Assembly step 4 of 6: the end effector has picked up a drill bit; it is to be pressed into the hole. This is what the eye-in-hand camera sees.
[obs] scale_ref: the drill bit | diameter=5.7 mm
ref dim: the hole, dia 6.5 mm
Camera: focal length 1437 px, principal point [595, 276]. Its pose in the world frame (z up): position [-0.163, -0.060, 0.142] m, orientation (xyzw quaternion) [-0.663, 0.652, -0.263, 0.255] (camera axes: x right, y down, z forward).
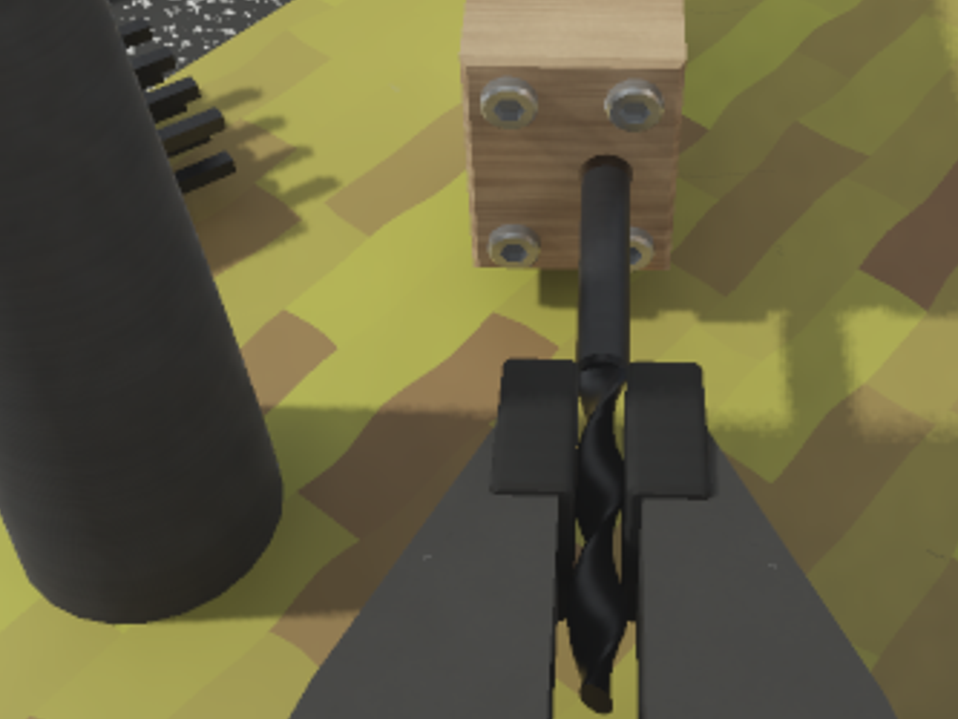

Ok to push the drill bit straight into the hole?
Yes. It's lined up and straight, so push it straight in.
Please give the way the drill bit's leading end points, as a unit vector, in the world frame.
[1.00, -0.01, 0.00]
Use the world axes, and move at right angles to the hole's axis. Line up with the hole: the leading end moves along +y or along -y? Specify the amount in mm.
0.0 mm
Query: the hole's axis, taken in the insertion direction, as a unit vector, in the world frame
[1.00, 0.00, 0.00]
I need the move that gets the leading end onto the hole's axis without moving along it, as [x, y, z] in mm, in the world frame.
[0.0, 0.0, -0.3]
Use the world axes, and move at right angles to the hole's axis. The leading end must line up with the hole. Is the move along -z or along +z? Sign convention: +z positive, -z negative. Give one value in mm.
-0.3
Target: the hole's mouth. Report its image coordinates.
[606, 174]
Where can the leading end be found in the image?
[606, 180]
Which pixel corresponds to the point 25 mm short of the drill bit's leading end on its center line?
[603, 340]
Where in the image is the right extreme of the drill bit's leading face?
[625, 180]
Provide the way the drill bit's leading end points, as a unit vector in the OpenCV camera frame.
[0.02, -0.73, 0.68]
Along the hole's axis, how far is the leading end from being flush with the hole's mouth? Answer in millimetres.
1.3 mm
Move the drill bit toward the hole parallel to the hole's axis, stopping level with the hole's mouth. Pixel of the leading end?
[606, 173]
